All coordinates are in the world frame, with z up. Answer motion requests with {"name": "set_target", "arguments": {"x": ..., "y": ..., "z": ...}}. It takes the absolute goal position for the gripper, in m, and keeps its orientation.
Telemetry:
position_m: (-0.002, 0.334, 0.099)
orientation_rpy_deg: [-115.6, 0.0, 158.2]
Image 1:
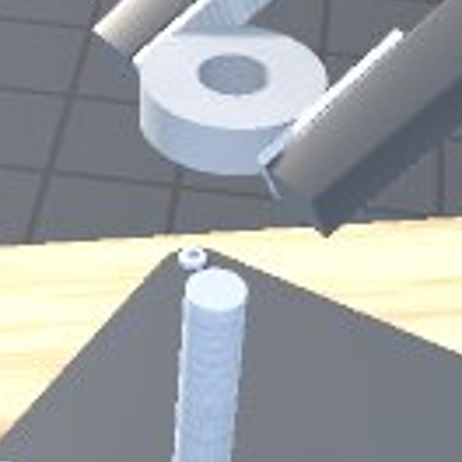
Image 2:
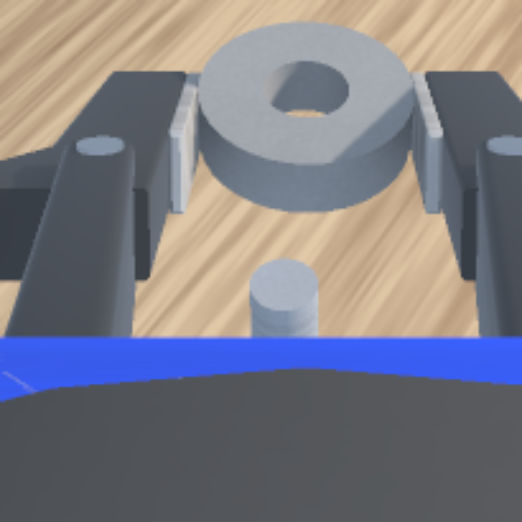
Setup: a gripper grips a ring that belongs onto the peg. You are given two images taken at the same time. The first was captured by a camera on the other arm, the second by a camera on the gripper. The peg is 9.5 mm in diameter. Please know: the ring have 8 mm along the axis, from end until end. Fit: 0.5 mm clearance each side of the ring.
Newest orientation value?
[-115.6, 0.0, 158.2]
